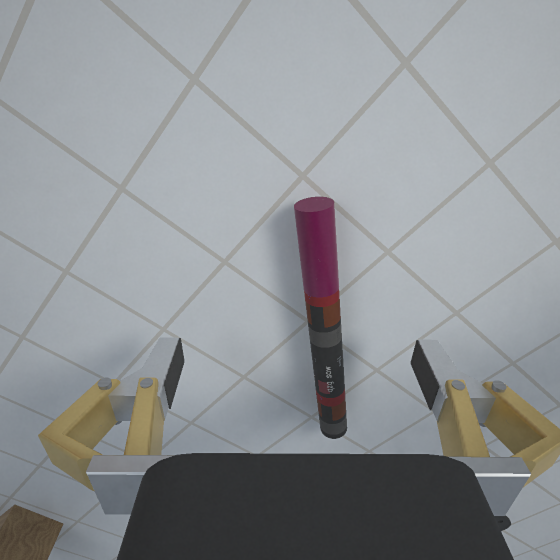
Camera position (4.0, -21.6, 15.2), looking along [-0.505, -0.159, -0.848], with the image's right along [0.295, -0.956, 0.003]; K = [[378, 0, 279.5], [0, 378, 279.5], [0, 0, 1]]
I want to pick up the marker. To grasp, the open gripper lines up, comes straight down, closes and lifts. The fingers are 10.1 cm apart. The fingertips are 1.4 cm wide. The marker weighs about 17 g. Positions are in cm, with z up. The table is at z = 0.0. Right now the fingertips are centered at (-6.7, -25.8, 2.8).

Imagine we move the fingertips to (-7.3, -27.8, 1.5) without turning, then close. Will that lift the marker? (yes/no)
no
